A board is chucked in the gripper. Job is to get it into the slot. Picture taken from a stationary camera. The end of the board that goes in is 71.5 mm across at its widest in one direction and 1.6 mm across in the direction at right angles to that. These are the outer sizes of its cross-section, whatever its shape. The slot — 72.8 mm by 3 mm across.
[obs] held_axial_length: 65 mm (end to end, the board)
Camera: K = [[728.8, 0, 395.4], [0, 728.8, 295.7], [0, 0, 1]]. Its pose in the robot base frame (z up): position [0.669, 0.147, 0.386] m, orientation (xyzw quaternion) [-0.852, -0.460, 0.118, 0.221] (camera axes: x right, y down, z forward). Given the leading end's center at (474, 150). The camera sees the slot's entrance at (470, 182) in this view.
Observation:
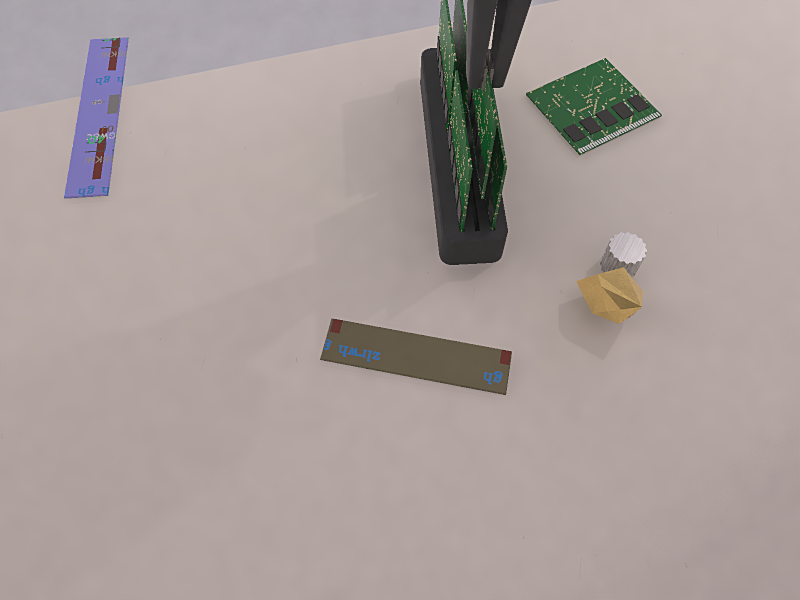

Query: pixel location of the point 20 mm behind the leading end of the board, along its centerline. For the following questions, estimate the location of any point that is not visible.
(478, 127)

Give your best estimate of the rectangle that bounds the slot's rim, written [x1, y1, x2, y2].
[461, 137, 480, 231]

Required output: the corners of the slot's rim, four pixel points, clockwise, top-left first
(461, 138), (466, 137), (480, 230), (475, 231)

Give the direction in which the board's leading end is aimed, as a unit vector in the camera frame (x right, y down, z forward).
[0.00, 0.49, 0.87]

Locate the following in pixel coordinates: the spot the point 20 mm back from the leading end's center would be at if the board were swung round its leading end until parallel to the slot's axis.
(478, 127)

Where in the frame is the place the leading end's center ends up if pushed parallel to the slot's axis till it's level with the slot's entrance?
(470, 178)

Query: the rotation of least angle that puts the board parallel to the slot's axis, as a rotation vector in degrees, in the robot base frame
[0, 0, 0]

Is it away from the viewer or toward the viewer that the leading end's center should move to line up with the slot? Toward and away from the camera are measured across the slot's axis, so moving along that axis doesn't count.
toward

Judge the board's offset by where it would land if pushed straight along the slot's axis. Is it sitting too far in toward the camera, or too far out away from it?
Too far out away from it

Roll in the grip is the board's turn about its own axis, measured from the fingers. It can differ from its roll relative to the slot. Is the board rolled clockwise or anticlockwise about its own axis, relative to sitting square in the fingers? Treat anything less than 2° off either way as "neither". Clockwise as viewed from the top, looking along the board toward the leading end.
neither

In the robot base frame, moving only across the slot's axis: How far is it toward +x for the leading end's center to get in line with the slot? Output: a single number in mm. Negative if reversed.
2.5

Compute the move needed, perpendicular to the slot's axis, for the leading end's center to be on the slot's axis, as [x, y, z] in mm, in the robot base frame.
[2.5, -2.0, 0.0]

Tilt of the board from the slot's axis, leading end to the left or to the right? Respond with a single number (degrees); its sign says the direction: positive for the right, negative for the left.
0

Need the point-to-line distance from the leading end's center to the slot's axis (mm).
3.2 mm
